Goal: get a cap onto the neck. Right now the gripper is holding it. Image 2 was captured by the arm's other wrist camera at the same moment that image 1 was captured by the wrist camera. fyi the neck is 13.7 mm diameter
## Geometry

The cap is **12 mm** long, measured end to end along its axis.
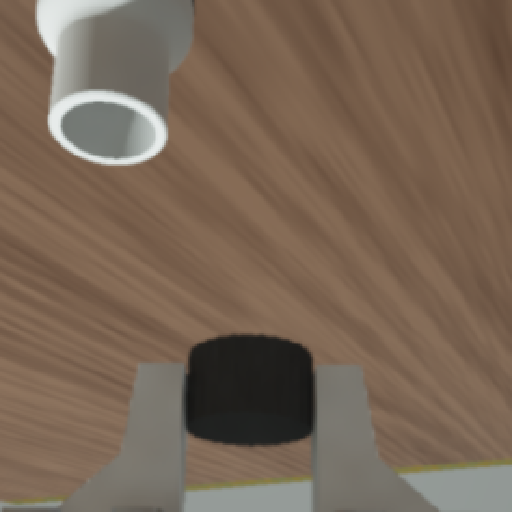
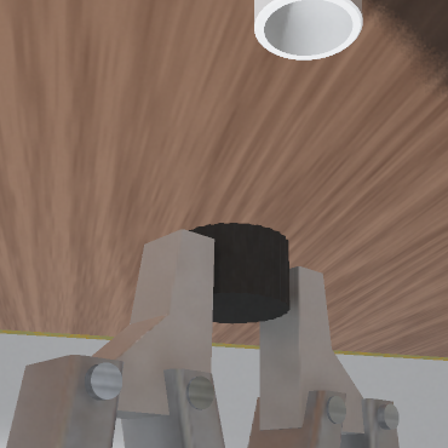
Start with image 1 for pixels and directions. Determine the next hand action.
Move the cap 19.9 mm left and 31.1 mm towards the camera. Then guide it straight on.
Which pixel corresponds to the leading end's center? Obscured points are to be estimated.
[250, 357]
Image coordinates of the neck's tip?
[108, 132]
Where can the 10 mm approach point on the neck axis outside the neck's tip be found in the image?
[103, 207]
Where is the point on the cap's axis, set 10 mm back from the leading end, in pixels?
[248, 420]
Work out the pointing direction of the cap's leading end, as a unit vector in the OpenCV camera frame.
[0.03, -0.96, 0.29]
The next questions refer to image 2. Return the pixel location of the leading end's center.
[233, 244]
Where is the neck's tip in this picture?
[308, 29]
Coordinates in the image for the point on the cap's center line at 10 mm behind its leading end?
[232, 300]
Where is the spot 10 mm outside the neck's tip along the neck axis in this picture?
[309, 99]
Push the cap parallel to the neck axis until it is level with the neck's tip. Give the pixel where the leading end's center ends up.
[234, 157]
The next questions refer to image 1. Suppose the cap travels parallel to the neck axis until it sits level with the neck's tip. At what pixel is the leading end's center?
[251, 260]
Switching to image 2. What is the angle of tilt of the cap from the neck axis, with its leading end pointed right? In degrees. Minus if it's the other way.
0
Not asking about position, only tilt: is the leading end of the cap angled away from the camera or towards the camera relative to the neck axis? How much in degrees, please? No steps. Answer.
away, 2°
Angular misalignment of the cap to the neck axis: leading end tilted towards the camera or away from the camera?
away
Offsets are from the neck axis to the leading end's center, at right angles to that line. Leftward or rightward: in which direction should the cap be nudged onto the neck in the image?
Rightward
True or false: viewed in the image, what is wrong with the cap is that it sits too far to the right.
False
